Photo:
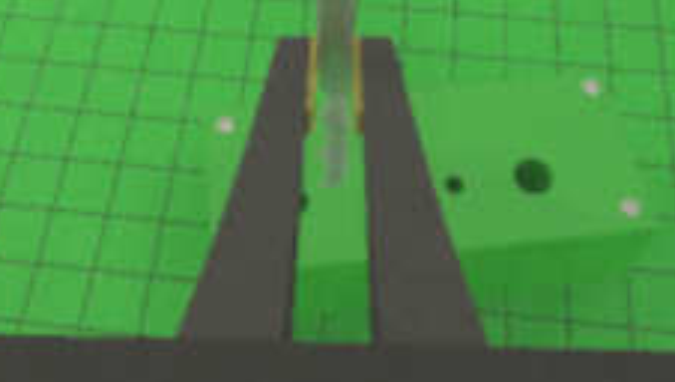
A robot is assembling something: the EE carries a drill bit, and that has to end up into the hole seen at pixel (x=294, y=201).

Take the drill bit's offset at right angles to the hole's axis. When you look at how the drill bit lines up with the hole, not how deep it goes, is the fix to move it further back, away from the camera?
Yes
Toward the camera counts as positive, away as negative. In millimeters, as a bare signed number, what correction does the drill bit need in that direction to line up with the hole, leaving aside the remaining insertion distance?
-6.8
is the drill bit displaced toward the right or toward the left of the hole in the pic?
toward the right
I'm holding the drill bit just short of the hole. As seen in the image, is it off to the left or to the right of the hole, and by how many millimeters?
To the right, 9.7 mm
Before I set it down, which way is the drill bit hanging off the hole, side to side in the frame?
Right
